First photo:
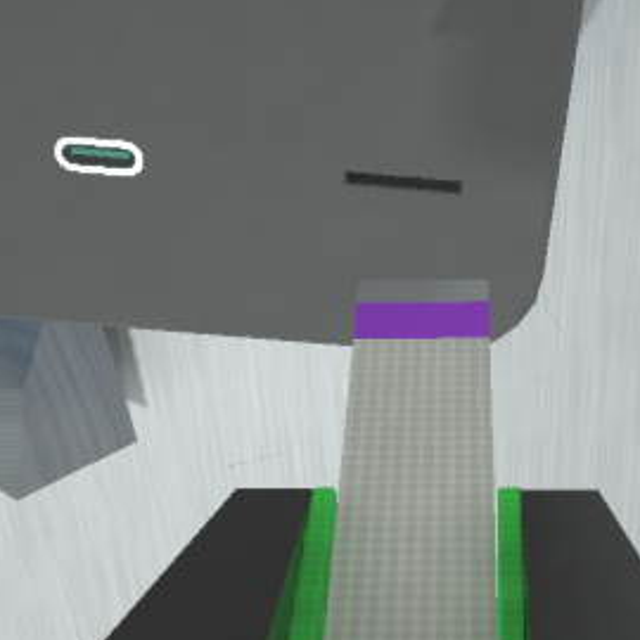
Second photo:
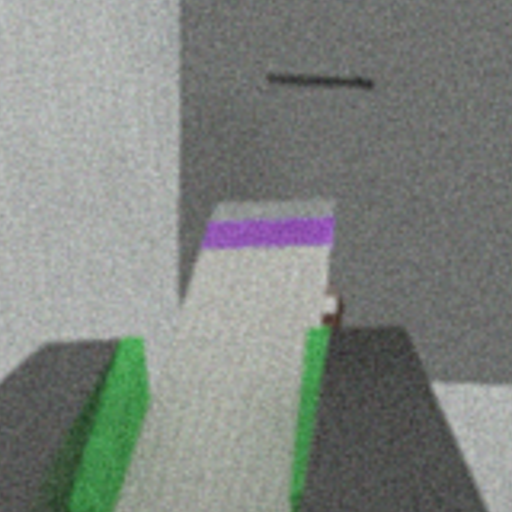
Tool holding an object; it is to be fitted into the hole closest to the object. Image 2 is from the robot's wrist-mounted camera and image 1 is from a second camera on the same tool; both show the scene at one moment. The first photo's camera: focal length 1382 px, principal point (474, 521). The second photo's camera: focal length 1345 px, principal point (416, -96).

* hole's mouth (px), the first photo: (403, 183)
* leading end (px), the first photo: (423, 283)
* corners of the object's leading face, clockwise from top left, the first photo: (358, 280), (488, 279), (488, 286), (359, 287)
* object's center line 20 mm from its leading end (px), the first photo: (419, 404)
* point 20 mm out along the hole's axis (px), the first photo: (395, 269)
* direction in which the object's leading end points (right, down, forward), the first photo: [-0.01, -0.67, 0.74]
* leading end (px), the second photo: (276, 205)
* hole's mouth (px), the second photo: (320, 82)
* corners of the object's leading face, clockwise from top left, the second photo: (215, 204), (336, 199), (336, 206), (216, 211)
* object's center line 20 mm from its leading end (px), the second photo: (253, 302)
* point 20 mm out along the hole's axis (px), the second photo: (309, 154)
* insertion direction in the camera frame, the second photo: [-0.01, -0.27, 0.96]
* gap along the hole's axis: 27.0 mm
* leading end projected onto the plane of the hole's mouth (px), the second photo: (296, 101)
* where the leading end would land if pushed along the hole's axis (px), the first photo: (430, 164)
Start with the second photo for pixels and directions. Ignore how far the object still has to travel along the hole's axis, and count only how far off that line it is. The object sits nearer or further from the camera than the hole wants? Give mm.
Further, 3.1 mm.
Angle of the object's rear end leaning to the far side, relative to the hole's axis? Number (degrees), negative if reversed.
-2.2
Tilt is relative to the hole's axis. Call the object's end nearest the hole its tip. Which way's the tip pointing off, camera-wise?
Away from the camera.
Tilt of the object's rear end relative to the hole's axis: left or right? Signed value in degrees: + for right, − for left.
-1.0
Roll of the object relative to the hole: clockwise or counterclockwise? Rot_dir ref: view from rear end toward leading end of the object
counterclockwise
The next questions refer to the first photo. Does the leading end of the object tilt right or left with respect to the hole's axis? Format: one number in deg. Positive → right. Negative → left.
-0.8
